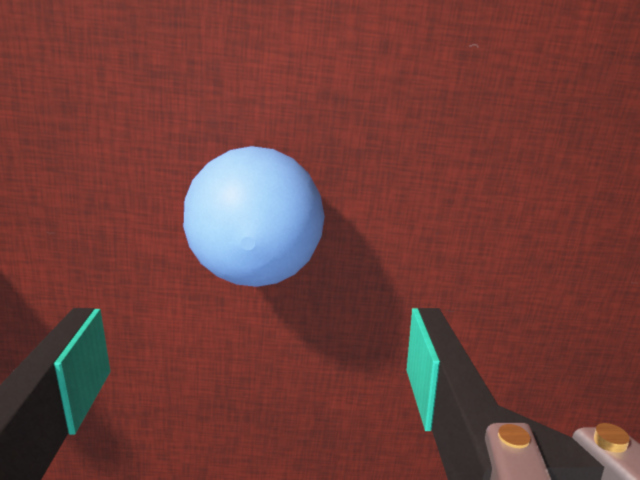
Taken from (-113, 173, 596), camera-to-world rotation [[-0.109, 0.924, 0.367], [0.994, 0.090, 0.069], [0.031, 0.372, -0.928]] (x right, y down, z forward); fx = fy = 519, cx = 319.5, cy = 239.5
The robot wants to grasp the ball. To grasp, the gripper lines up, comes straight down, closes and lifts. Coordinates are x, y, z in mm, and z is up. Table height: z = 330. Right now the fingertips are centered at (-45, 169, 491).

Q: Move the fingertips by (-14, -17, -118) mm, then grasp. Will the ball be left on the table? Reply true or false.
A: true

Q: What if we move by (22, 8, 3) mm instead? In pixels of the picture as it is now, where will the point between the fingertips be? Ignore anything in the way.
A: (286, 425)

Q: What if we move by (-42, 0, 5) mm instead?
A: (271, 170)

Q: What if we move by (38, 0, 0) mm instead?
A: (249, 463)
